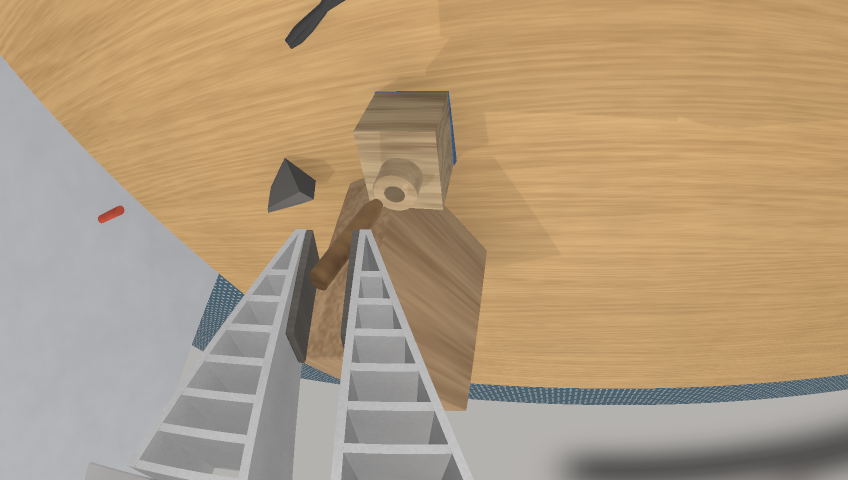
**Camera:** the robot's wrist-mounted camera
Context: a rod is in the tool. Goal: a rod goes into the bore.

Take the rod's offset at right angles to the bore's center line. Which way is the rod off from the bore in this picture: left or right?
left
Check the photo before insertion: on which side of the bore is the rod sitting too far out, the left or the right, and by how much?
The left, 3.9 mm
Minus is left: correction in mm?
3.9 mm
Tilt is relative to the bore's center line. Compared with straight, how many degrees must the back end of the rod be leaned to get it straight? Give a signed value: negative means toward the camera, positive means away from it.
-5°
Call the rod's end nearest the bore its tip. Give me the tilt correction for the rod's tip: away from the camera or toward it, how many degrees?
Away from the camera, 5°
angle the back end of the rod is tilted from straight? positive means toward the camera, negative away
-5°
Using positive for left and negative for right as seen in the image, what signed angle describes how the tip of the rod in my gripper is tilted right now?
-14°
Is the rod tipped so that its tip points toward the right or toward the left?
Its tip points toward the right.
